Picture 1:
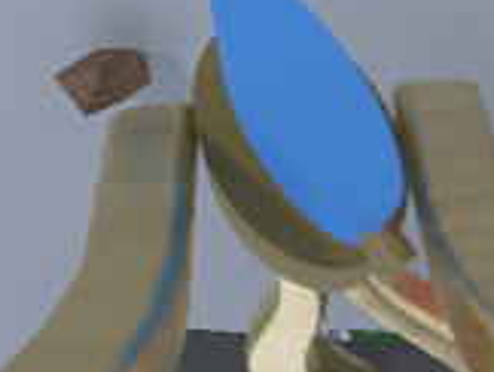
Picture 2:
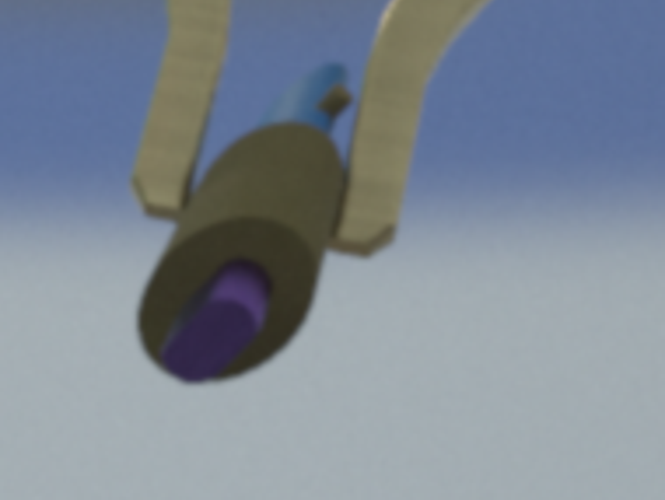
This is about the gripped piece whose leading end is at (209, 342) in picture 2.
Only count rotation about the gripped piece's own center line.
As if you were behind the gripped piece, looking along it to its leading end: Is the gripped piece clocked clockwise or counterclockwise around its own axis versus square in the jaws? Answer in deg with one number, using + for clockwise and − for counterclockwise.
-30

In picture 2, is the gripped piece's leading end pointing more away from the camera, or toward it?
Toward

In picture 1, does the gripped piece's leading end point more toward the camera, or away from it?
Away
